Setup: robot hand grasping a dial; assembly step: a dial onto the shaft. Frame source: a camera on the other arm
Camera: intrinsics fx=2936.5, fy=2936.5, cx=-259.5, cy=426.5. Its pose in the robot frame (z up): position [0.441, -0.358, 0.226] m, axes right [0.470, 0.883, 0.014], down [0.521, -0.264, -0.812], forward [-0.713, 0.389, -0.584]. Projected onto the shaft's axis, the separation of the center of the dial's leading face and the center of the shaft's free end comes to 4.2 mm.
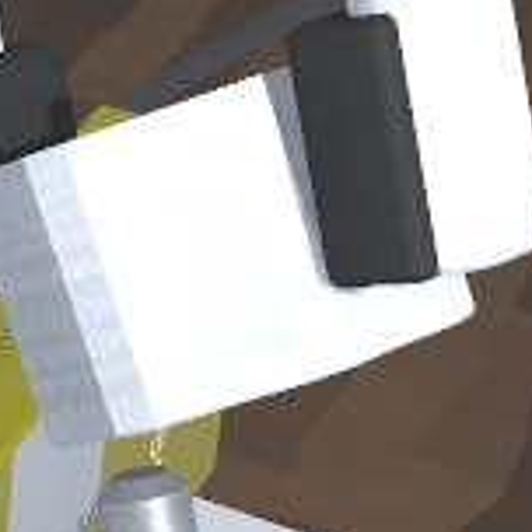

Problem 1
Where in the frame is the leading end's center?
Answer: [261, 378]
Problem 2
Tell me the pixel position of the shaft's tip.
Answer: [138, 473]
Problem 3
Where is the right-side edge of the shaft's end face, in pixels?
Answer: [166, 468]
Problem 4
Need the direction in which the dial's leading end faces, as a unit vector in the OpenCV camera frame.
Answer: [0.32, 0.95, 0.04]
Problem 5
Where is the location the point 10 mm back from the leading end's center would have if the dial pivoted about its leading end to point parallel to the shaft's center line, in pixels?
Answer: [232, 219]
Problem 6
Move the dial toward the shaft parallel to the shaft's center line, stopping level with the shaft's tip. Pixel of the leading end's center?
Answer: [273, 443]
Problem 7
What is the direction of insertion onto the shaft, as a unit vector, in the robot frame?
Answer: [0.47, 0.00, -0.88]
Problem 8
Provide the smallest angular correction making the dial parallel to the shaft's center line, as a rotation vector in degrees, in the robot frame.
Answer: [-3, 10, -1]
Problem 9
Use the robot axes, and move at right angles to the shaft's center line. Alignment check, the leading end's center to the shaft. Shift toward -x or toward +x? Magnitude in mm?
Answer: 2.9 mm -x
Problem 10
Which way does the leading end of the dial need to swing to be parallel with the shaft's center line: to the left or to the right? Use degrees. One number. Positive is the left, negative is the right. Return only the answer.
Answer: 8
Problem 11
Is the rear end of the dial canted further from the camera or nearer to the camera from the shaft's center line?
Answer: Further
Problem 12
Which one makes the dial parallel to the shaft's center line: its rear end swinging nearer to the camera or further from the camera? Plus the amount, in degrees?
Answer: 7° nearer
